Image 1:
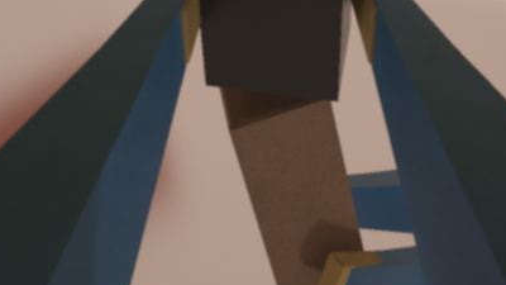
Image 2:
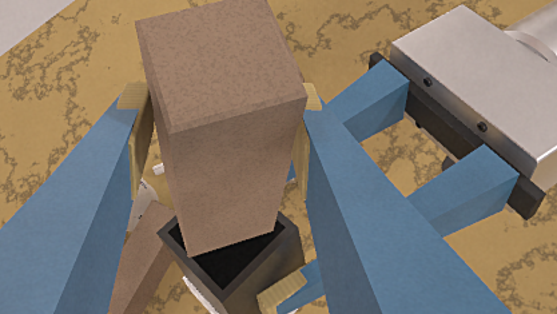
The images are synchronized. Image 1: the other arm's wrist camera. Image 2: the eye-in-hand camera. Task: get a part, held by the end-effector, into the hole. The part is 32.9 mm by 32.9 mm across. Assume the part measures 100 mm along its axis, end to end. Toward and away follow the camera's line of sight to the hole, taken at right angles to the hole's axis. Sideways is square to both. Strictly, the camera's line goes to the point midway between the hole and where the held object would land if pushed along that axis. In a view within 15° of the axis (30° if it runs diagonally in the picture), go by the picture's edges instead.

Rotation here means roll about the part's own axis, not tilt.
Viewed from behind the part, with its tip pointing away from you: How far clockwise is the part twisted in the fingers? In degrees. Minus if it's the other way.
-18
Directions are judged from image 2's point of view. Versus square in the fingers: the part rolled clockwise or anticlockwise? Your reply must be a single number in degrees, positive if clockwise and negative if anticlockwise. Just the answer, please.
-18
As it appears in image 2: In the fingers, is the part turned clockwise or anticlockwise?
Anticlockwise
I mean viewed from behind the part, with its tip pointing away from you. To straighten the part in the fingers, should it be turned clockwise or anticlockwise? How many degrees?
Clockwise, 18 degrees
